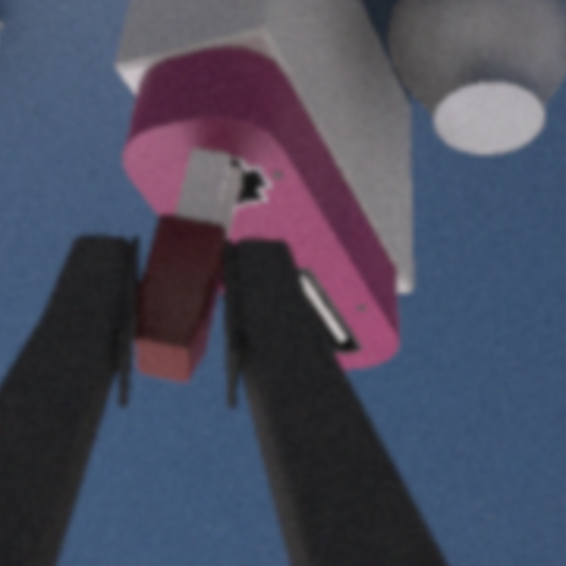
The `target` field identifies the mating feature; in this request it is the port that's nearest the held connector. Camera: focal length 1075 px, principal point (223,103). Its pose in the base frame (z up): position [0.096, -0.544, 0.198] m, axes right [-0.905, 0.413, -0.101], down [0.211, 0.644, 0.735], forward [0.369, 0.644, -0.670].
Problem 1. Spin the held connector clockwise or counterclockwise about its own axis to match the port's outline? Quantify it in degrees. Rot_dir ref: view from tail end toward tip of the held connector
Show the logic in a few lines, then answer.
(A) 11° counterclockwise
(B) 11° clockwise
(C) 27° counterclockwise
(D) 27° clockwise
Across its tip, its midline runs from (186,164) to (235,174)
Matched to the port, that would run from (188,171) to (233,167)
So it's rolled about 27° clockwise
Answer: C
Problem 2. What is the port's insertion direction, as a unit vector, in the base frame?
[0.00, 0.00, -1.00]
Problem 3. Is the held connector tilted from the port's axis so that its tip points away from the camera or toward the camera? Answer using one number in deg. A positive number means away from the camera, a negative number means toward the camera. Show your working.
Tip at (210,169)
30 mm back along its center line: (172,323)
If it were straight, that would be at (189,318)
The difference has a component of 8.9 px away from the camera
At about 3.29 px/mm, that's 8.9 / 3.29 = 2.7 mm
Its tail end leans asin(2.7 / 30) = 5° that way, so its tip points toward the camera
Answer: -5
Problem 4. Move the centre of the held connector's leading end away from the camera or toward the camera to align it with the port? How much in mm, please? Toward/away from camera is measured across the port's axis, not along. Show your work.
Tip at (210,169), port at (234,183)
Gap along the axis ≈ 3.0 mm
Pushed straight in, it lands at (212,156)
Its miss has a component of 23.8 px toward the camera
Scale that way ≈ 3.49 px/mm
Offset = 23.8 / 3.49 = 6.8 mm
Answer: 6.8 mm away
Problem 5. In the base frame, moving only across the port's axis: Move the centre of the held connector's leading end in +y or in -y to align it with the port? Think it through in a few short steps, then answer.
Move right ≈ 4.5 mm, along [-0.87, 0.49, 0.00]
Move away from the camera ≈ 6.8 mm, along [0.49, 0.87, 0.00]
y: 4.5 × 0.49 + 6.8 × 0.87 = 8.1 mm
Answer: +y
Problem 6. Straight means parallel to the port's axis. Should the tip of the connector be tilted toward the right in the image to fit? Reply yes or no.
no
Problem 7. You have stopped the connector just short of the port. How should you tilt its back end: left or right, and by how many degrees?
Right, 5°
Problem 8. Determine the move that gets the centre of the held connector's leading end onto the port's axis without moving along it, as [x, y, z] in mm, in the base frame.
[-0.6, 8.1, 0.0]
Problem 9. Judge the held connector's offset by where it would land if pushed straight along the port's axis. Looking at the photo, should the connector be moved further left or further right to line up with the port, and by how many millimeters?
Further right, 4.5 mm
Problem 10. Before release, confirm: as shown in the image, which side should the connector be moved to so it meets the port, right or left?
Right
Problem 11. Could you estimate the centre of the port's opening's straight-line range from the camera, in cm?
19.6 cm
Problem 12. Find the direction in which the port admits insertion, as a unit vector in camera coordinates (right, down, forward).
[0.10, -0.74, 0.67]
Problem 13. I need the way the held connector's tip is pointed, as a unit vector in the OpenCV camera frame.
[0.20, -0.78, 0.60]
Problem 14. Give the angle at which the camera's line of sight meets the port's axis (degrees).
52
